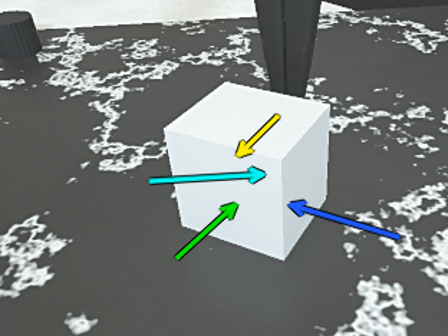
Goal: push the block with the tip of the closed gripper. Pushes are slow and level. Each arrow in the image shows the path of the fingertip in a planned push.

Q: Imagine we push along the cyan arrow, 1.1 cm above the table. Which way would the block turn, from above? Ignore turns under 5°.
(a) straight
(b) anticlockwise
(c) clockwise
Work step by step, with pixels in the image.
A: The push goes from [151, 181] to [262, 174].
In the image, it goes mostly right.
The center of mass is at [253, 167]. Projected to the push's height, it's at [254, 190].
The push's line passes above the center of mass.
Pushing right, above the center of mass, turns it clockwise.
Answer: c
